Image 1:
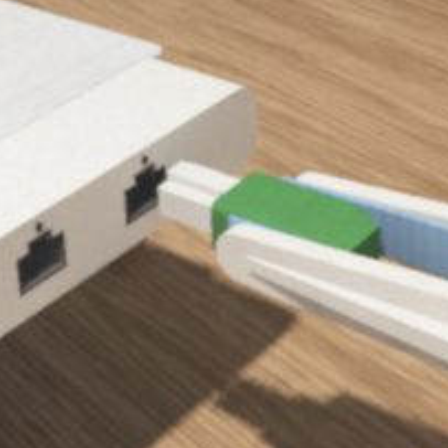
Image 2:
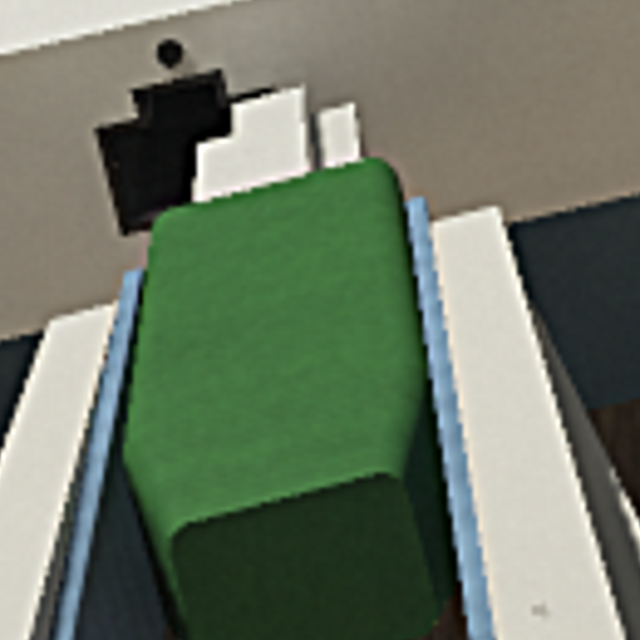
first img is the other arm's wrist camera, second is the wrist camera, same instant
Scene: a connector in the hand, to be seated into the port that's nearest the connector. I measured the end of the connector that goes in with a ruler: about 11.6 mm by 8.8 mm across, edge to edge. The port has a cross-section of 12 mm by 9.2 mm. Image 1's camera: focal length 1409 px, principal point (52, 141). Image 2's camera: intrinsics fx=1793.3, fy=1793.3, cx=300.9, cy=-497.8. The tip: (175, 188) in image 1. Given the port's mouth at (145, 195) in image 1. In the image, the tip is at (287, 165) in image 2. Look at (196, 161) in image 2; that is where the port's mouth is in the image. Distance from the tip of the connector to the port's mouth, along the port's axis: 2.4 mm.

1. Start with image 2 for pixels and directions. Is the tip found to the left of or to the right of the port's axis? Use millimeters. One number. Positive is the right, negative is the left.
6.7

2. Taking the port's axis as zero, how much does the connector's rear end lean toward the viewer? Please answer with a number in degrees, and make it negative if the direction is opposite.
0

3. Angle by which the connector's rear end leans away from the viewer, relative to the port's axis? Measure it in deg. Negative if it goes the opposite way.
0

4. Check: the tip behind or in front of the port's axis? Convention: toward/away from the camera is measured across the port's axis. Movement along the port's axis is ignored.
In front

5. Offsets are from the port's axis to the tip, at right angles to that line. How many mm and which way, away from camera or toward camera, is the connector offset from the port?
1.1 mm toward the camera.

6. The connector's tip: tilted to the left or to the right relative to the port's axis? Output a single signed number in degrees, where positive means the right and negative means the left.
-1

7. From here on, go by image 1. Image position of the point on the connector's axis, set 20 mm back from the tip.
(253, 216)

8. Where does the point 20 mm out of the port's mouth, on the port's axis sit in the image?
(223, 224)

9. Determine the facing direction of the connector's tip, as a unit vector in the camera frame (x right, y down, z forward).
[-0.74, -0.27, 0.62]

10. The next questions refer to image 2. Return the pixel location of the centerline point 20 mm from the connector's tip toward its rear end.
(292, 305)

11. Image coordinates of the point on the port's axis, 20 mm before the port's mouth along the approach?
(181, 299)

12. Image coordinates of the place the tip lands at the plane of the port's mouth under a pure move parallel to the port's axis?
(287, 151)

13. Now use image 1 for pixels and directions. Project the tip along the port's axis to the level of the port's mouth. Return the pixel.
(166, 185)
